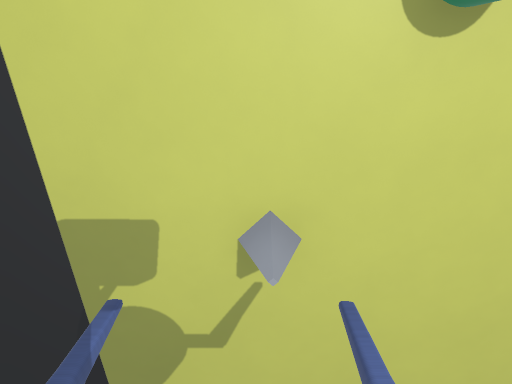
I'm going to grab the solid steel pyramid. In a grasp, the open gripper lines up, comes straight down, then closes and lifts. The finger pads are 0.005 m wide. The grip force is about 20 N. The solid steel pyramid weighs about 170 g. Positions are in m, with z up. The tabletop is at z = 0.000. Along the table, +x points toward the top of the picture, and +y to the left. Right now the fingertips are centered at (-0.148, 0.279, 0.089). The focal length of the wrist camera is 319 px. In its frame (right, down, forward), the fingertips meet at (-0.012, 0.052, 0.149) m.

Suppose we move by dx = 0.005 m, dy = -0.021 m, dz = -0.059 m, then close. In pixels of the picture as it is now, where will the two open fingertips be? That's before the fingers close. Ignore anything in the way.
(190, 229) and (351, 231)

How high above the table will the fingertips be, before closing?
0.030 m

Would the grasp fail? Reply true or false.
true

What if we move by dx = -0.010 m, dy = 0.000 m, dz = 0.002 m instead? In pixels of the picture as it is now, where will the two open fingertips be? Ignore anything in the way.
(124, 321) and (337, 323)

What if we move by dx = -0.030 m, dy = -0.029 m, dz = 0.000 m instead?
(190, 349) and (390, 350)

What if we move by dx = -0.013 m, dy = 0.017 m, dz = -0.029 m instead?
(114, 284) and (293, 285)

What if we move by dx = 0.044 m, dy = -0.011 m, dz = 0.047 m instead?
(73, 297) and (435, 301)

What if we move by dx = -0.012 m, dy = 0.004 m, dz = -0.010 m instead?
(125, 308) and (323, 309)

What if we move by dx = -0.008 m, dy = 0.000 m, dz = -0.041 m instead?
(151, 264) and (320, 266)

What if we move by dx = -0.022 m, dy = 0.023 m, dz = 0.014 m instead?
(69, 362) and (291, 364)
